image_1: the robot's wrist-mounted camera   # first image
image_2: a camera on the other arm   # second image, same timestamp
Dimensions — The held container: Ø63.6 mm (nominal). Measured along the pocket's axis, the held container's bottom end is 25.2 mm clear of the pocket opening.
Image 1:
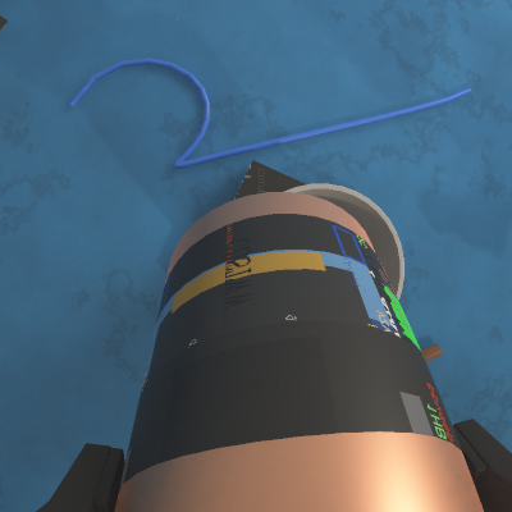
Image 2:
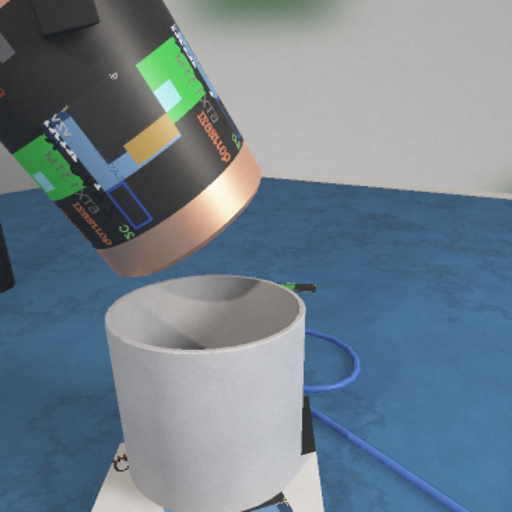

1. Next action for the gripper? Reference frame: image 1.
Swing the held container's tail end 2 deg right and 32 deg toward the top of the picture, pivoting on its leading end. Shift the held container 21 mm right and 2 mm toward the bottom of the picture. Then guide it straight in.
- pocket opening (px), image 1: (320, 275)
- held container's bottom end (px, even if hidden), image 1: (272, 280)
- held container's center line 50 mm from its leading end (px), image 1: (286, 415)
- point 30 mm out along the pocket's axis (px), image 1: (343, 284)
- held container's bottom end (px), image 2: (188, 221)
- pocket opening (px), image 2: (206, 306)
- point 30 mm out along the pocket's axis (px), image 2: (200, 220)
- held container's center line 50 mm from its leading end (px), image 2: (94, 91)
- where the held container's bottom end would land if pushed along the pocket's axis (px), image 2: (193, 287)
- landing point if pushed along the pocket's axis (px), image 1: (263, 272)
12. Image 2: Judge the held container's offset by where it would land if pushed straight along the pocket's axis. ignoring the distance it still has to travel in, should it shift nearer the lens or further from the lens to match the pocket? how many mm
nearer the lens, 21 mm
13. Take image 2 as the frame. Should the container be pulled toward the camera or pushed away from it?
pulled
